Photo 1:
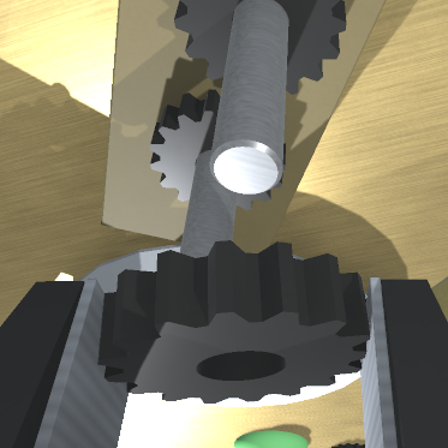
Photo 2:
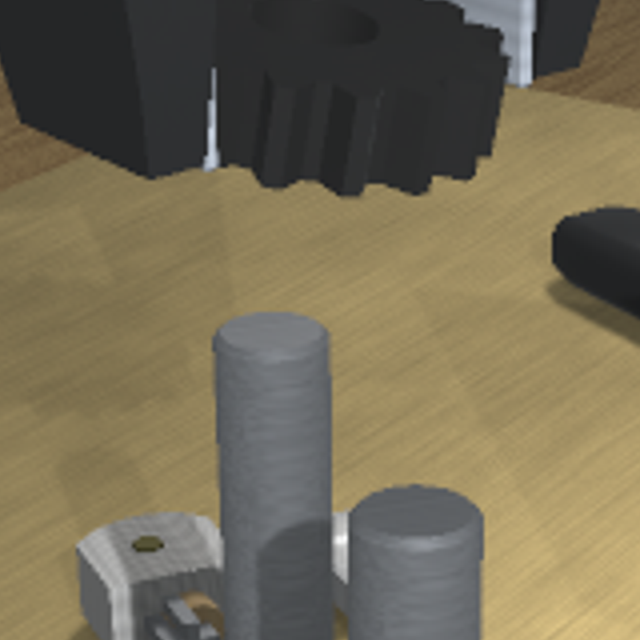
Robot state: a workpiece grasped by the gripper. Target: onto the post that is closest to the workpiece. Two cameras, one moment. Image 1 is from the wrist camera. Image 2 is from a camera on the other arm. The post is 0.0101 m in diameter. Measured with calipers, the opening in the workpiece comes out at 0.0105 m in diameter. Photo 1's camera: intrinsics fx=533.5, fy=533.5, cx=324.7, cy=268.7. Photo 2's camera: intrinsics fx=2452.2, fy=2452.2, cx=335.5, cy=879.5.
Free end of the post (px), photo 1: (246, 171)
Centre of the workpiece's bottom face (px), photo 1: (239, 306)
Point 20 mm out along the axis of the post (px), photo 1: (234, 290)
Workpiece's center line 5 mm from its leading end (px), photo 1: (241, 345)
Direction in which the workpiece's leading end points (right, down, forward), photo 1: [-0.11, -0.87, 0.47]
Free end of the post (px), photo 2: (271, 330)
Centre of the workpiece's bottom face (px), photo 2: (299, 115)
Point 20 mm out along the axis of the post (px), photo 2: (264, 95)
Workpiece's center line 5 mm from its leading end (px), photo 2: (309, 54)
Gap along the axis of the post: 19.4 mm
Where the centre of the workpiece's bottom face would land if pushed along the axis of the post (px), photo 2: (304, 346)
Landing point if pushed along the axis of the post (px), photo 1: (250, 194)

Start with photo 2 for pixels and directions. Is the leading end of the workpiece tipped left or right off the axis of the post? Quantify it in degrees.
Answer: 9 degrees left

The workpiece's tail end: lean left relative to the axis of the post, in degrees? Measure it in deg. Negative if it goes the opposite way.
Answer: -9

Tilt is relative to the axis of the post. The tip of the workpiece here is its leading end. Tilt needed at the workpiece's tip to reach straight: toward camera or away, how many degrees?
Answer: Toward, 4°

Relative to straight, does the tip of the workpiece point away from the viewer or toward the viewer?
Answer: away

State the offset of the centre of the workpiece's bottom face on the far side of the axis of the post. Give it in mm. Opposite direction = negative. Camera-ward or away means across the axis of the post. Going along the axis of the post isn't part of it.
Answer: -3.5

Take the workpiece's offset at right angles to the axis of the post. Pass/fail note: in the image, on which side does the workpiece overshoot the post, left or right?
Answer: Right

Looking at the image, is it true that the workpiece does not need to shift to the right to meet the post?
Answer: Yes
